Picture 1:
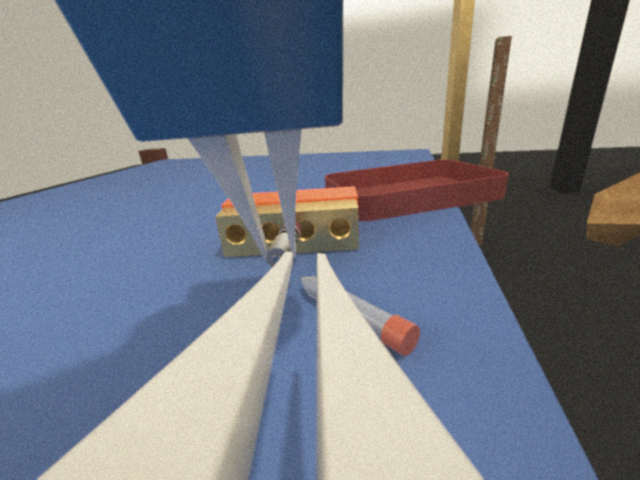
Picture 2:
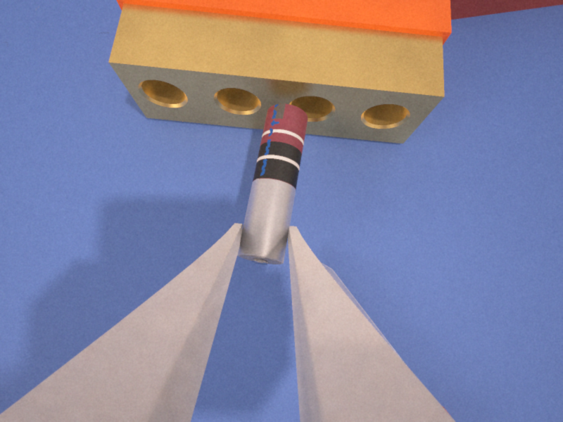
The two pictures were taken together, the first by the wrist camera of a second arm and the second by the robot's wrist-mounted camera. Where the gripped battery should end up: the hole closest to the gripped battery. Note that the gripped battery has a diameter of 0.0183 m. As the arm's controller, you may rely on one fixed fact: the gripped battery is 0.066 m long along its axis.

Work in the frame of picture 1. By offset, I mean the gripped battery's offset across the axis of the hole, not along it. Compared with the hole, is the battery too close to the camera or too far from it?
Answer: Too close

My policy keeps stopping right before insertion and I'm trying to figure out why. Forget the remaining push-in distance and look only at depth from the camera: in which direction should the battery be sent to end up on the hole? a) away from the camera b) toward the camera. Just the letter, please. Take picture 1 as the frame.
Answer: a

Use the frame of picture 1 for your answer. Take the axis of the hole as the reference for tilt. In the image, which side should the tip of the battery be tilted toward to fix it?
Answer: Left

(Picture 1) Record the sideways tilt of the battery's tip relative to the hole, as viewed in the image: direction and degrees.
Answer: Right, 5°

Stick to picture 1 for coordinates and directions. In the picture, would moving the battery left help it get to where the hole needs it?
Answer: No
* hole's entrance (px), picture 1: [304, 230]
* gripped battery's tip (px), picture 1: [292, 228]
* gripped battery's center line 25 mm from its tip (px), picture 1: [287, 238]
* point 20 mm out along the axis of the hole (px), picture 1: [303, 238]
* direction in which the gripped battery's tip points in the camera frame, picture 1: [0.10, -0.38, 0.92]
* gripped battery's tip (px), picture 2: [287, 115]
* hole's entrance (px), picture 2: [311, 109]
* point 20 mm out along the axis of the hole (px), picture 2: [308, 149]
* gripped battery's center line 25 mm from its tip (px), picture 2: [277, 166]
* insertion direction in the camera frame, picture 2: [0.09, -0.96, 0.25]
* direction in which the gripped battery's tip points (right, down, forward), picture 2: [0.17, -0.95, 0.27]
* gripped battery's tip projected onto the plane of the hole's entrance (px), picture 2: [289, 101]
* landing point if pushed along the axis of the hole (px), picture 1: [293, 226]

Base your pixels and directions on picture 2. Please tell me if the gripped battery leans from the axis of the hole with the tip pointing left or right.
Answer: right

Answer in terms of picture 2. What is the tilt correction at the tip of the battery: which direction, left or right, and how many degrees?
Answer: Left, 5°
